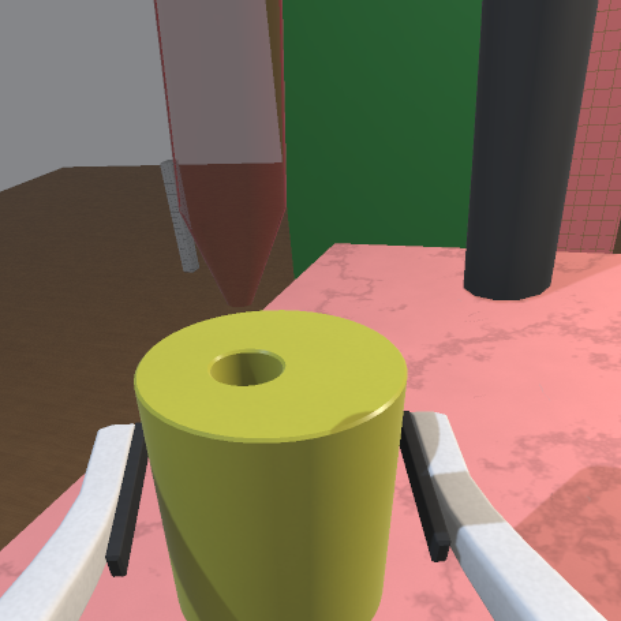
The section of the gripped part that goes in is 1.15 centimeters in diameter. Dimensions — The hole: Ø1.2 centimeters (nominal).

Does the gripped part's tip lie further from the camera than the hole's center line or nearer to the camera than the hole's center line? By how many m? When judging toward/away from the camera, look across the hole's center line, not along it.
0.022 m nearer
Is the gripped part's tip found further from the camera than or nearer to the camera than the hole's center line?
Nearer
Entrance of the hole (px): (246, 366)
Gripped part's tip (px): (239, 302)
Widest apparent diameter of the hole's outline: 73 px
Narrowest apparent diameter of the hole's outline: 34 px
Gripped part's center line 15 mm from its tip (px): (229, 157)
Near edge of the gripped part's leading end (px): (240, 307)
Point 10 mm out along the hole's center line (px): (242, 307)
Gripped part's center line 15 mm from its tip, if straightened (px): (228, 158)
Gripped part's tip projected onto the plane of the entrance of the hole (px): (250, 441)
